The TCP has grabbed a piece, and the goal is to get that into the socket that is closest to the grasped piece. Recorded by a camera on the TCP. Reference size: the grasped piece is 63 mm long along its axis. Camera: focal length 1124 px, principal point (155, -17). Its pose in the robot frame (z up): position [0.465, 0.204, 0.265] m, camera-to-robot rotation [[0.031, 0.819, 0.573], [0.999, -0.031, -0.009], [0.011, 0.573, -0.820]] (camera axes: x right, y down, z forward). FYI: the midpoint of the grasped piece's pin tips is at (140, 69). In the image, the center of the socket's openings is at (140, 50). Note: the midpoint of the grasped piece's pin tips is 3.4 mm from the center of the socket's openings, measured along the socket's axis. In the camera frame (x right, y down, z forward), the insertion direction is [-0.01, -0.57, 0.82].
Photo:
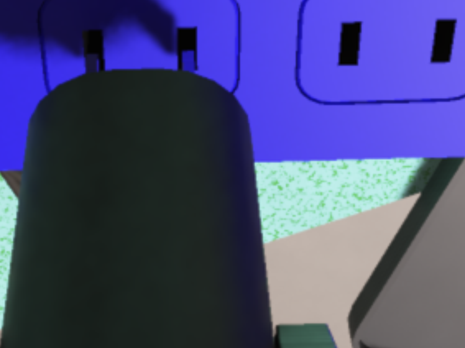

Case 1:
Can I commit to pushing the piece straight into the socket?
Yes. It's lined up and straight, so slide it straight in.
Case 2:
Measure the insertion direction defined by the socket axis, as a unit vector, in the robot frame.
[0.00, 0.00, -1.00]
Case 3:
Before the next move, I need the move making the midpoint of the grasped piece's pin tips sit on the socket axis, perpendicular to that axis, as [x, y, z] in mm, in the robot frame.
[-0.5, 0.0, 0.0]
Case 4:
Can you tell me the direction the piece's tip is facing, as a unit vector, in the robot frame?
[0.00, 0.00, -1.00]
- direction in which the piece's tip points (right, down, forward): [-0.01, -0.57, 0.82]
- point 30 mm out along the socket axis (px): (140, 213)
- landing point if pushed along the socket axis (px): (140, 53)
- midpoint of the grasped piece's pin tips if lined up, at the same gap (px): (140, 66)
